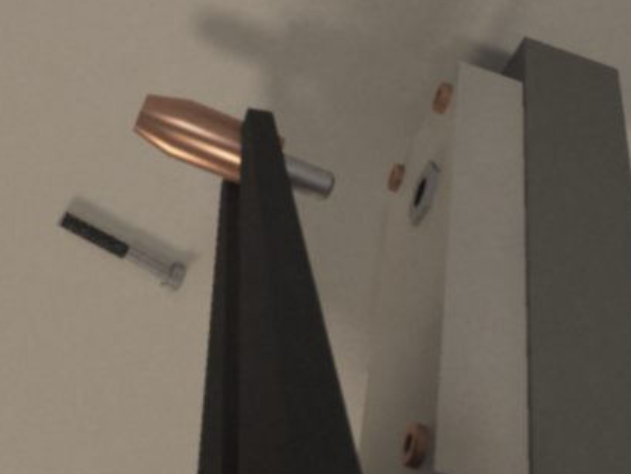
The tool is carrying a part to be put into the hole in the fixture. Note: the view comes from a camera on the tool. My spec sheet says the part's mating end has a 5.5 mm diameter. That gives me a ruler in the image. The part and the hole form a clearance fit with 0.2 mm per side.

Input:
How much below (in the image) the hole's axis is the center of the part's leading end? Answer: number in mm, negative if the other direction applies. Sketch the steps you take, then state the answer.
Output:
Tip at (330, 188), hole at (420, 192)
Gap along the axis ≈ 16.4 mm
Pushed straight in, it lands at (417, 216)
Its miss has a component of 23.9 px down in the image
Scale that way ≈ 5.51 px/mm
Offset = 23.9 / 5.51 = 4.3 mm
Answer: 4.3
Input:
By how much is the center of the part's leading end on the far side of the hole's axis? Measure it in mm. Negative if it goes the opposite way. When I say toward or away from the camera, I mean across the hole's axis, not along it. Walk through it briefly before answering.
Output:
Tip at (330, 188), hole at (420, 192)
Gap along the axis ≈ 16.4 mm
Pushed straight in, it lands at (417, 216)
Its miss has a component of 4.6 px towards the camera
Scale that way ≈ 1.32 px/mm
Offset = 4.6 / 1.32 = 3.5 mm
Answer: -3.5
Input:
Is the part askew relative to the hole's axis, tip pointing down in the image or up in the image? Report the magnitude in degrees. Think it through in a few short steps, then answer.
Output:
Tip at (330, 188)
30 mm back along its center line: (171, 124)
If it were straight, that would be at (167, 135)
The difference has a component of 11.7 px up in the image
At about 5.79 px/mm, that's 11.7 / 5.79 = 2.0 mm
Its tail end leans asin(2.0 / 30) = 4° that way, so its tip points down in the image
Answer: 4° down
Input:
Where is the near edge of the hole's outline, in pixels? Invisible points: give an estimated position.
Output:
(423, 193)
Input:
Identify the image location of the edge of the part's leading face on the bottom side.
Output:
(326, 198)
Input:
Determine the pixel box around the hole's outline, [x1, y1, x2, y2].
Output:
[414, 177, 426, 207]
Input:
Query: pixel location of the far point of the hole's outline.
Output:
(416, 191)
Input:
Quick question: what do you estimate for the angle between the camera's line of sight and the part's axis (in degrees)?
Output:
79
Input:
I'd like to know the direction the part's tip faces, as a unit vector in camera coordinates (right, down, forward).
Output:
[0.92, 0.37, 0.16]
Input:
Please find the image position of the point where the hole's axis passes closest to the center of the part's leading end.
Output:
(335, 164)
